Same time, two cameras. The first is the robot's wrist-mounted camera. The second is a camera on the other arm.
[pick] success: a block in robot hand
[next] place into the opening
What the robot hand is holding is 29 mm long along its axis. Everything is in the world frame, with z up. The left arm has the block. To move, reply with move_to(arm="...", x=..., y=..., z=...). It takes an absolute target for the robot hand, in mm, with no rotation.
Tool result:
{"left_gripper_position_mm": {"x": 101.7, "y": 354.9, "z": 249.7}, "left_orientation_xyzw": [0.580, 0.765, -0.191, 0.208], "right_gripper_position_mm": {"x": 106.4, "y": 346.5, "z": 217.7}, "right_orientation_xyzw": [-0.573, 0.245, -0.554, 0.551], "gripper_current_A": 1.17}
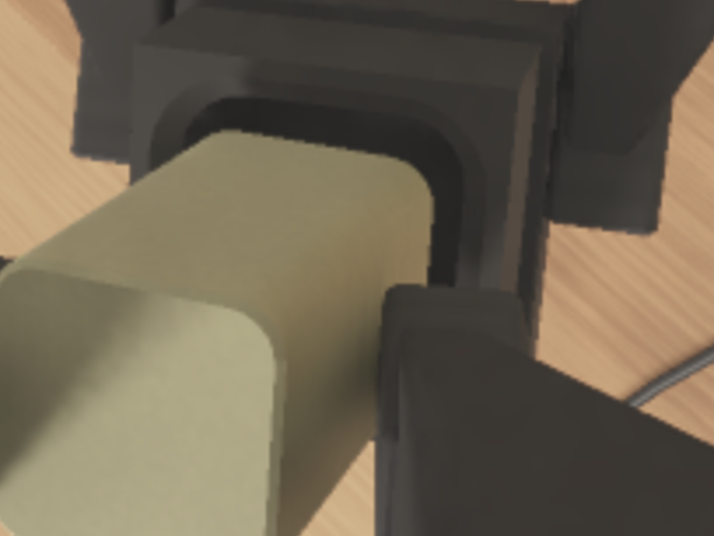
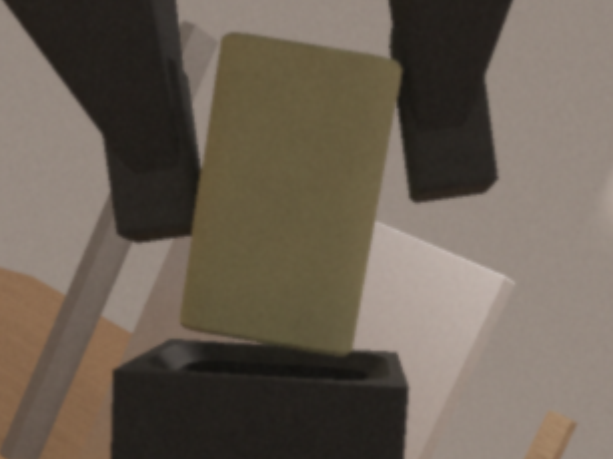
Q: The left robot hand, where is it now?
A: {"x": 101.7, "y": 354.9, "z": 249.7}
